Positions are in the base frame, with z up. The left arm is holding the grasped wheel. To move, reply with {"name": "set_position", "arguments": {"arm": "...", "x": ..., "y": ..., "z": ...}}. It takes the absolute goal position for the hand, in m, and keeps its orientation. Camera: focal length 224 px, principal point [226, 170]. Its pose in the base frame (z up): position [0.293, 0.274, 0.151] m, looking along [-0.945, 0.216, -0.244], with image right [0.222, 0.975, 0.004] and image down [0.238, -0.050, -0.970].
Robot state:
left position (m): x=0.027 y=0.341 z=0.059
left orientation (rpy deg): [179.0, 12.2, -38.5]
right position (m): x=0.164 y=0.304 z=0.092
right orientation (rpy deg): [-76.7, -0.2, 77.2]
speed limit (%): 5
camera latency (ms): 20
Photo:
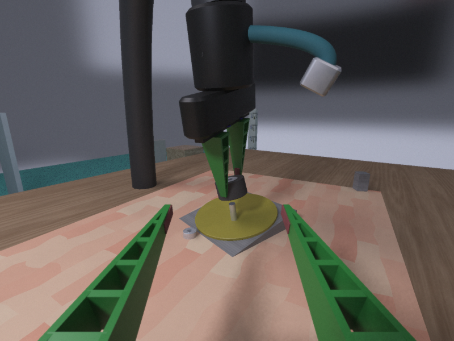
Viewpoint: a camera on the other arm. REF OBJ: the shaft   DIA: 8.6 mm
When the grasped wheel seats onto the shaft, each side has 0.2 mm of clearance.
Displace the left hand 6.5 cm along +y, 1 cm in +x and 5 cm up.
{"name": "set_position", "arguments": {"arm": "left", "x": 0.037, "y": 0.406, "z": 0.109}}
